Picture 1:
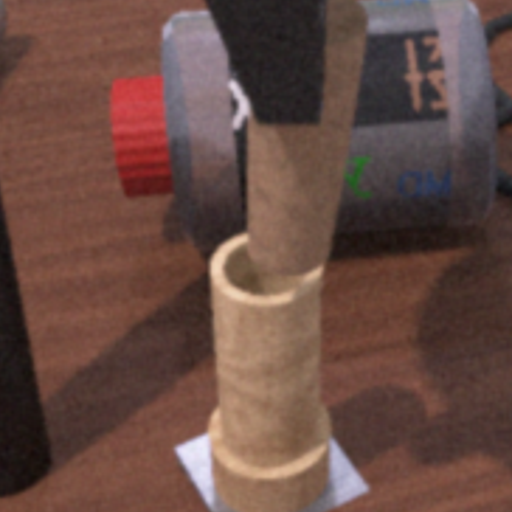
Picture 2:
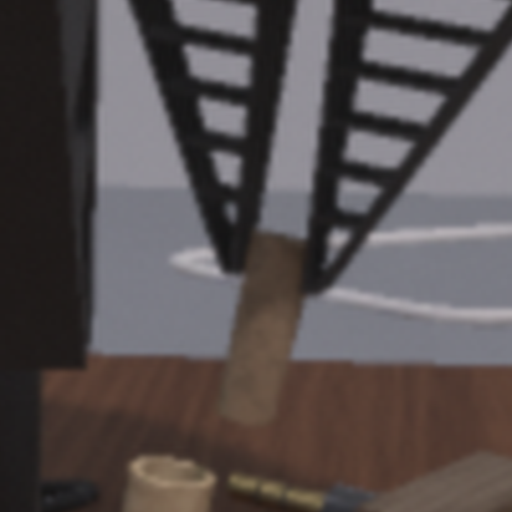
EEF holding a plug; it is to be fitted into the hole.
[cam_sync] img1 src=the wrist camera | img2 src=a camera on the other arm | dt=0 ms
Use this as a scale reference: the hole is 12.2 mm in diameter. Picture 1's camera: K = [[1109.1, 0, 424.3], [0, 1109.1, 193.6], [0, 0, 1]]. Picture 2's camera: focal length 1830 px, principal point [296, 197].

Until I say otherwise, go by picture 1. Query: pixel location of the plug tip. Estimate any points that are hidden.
[288, 247]
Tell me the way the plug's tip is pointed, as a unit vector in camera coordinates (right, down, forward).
[-0.15, 0.76, 0.63]
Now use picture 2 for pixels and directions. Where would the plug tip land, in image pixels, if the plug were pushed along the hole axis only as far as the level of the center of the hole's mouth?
[232, 482]
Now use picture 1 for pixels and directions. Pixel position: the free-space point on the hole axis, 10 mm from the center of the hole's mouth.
[265, 211]
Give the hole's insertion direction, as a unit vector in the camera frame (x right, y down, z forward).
[-0.07, 0.78, 0.62]
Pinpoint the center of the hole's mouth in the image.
[266, 266]
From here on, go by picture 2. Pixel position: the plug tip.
[244, 417]
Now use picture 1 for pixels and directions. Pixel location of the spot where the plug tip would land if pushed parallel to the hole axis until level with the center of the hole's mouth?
[289, 319]
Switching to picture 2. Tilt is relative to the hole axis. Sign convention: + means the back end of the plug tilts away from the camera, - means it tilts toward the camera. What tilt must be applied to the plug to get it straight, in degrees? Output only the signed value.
-3.7
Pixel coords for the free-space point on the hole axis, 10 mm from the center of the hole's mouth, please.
[181, 421]
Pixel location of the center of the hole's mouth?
[172, 472]
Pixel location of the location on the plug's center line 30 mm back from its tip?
[280, 260]
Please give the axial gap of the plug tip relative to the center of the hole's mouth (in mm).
12.8 mm
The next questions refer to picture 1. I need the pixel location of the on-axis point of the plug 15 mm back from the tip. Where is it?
[297, 154]
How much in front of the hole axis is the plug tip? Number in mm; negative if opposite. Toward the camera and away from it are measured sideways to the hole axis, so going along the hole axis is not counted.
10.7
